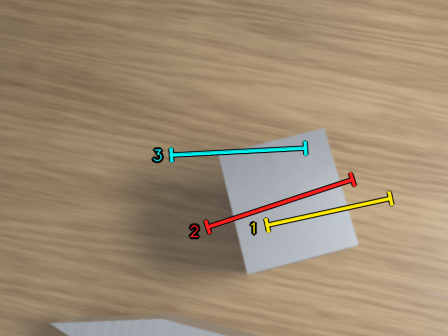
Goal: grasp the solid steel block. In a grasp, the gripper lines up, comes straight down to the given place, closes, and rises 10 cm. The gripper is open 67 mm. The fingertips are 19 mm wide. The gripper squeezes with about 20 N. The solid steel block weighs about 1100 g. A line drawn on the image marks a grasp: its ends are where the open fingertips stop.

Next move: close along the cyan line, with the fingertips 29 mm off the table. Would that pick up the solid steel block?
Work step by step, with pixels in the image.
Open fingertips: (171, 155) and (305, 148)
Way in: a finger hits the solid steel block at (310, 153).
Answer: No
